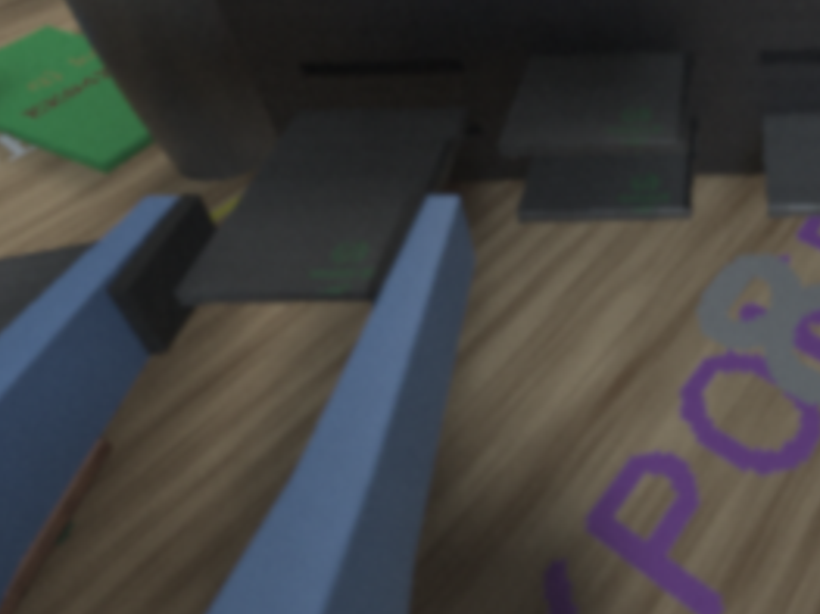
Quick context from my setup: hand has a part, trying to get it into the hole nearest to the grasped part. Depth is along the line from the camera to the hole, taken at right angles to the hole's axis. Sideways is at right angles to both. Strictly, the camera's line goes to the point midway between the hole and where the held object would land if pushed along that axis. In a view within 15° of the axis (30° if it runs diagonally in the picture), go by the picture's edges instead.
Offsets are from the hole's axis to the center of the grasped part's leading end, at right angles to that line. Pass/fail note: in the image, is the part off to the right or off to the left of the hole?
Off to the right

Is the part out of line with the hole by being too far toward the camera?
No

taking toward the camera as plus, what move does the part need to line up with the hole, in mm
+1.7 mm
